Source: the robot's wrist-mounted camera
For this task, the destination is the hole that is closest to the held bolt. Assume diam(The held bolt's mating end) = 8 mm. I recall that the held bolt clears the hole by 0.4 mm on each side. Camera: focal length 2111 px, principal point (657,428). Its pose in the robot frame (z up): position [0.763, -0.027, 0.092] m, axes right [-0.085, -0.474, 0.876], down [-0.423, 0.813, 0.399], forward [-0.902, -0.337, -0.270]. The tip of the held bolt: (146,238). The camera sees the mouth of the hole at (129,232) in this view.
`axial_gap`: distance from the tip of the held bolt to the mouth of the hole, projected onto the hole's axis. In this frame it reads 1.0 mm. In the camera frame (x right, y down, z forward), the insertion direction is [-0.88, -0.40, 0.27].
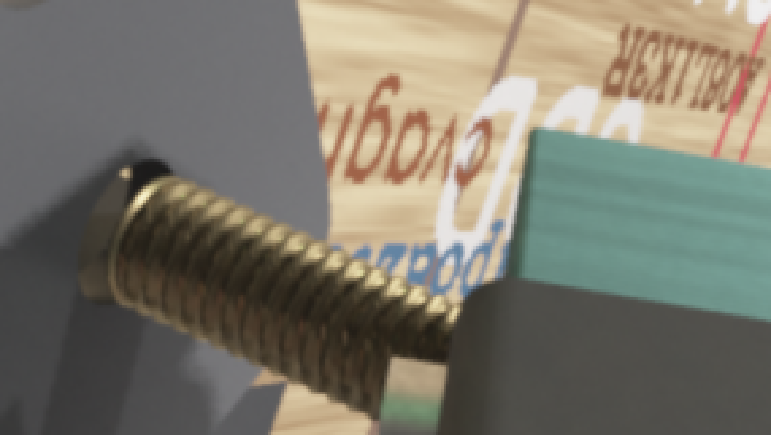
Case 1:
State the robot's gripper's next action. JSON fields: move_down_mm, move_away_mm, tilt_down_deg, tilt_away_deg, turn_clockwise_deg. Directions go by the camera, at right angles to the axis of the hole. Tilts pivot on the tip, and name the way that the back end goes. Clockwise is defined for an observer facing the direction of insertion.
{"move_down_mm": 0.1, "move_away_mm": -0.1, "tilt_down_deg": 0, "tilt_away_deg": 0, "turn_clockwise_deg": 0}

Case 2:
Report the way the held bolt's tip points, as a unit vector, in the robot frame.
[0.01, 0.01, -1.00]

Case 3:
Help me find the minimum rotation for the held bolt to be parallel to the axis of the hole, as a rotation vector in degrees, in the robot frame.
[0, 0, 0]

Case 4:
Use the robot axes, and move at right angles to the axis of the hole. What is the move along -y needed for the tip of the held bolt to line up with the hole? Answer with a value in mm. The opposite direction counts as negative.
-0.1
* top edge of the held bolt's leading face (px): (175,176)
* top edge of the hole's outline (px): (163,161)
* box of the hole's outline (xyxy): [78, 158, 178, 305]
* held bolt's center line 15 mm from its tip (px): (372,341)
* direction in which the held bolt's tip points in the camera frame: [-0.88, -0.40, 0.26]
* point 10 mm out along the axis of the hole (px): (277,300)
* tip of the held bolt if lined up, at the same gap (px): (144,239)
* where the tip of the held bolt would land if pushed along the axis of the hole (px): (131,231)
